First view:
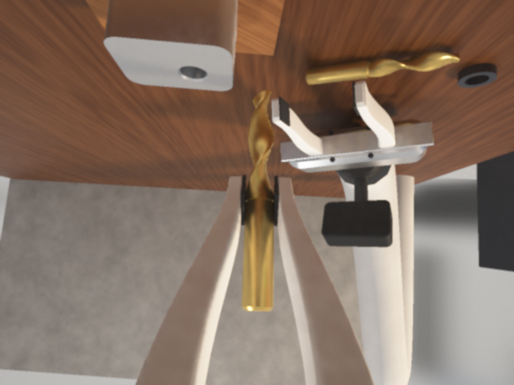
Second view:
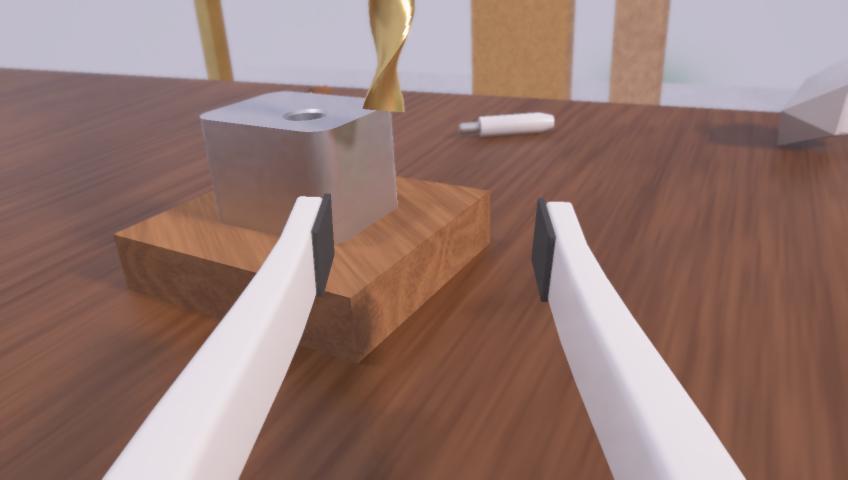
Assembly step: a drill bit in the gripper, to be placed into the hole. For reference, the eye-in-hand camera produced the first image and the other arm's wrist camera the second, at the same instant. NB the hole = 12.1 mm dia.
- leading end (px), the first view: (262, 96)
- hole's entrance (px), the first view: (193, 74)
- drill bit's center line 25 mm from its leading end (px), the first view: (261, 143)
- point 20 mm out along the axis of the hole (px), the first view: (189, 116)
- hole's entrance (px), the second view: (305, 114)
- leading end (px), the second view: (383, 110)
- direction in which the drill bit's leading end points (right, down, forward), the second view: [-0.09, 0.97, 0.24]
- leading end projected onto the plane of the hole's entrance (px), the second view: (385, 129)
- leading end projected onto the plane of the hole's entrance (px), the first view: (262, 85)
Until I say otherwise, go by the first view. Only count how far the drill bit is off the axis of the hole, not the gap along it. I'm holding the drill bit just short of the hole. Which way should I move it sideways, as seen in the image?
Left.
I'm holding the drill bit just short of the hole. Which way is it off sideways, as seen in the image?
Right.
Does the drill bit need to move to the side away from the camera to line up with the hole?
No
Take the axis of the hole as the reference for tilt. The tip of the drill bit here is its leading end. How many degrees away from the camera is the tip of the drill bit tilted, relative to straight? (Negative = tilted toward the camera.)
14°
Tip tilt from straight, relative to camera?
14° away from the camera.
